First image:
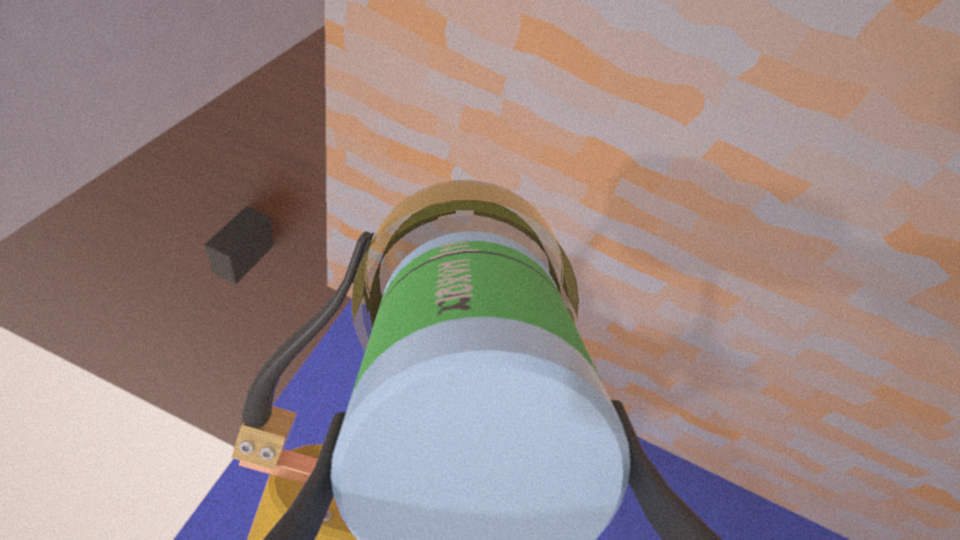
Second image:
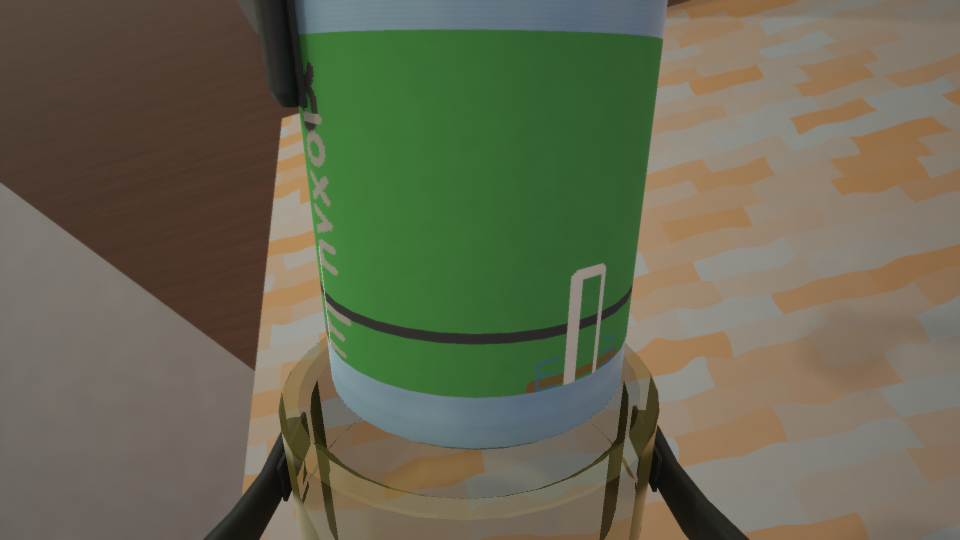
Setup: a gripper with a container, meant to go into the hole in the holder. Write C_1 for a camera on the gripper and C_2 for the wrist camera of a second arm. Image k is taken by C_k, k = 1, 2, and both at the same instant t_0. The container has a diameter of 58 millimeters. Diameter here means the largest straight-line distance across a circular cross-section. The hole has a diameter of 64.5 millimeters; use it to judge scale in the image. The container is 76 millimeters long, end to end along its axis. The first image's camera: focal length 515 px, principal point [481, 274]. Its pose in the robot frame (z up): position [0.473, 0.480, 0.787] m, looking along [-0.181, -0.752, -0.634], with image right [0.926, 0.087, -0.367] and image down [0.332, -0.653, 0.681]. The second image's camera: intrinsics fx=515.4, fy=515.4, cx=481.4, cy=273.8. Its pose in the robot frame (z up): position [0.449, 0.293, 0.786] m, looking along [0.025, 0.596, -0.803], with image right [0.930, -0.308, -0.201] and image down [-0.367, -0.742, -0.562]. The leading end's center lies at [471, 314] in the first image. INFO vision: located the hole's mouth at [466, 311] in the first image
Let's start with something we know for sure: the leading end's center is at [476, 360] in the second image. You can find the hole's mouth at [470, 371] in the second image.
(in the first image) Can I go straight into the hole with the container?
Yes. It's lined up and straight, so slide it straight in.
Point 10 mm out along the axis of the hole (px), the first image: [466, 325]
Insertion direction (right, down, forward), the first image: [-0.04, -0.37, 0.93]
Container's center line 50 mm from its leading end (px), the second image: [477, 109]
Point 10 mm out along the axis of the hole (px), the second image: [469, 328]
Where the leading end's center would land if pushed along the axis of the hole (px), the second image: [476, 369]
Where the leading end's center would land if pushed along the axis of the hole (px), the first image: [470, 311]
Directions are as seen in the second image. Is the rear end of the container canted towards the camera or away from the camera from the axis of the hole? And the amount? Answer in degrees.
0°
